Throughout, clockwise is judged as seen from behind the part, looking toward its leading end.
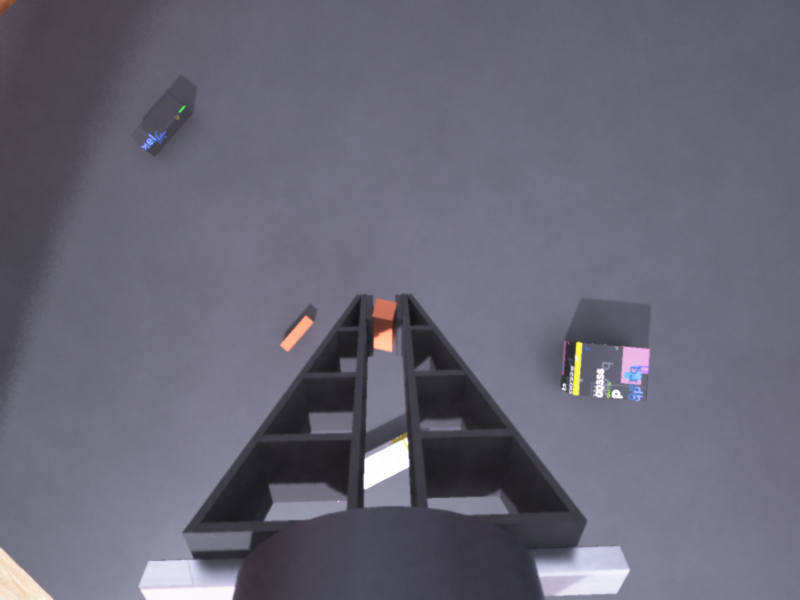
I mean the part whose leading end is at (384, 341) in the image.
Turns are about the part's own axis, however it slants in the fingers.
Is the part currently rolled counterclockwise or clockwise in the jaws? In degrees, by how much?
13.7° clockwise
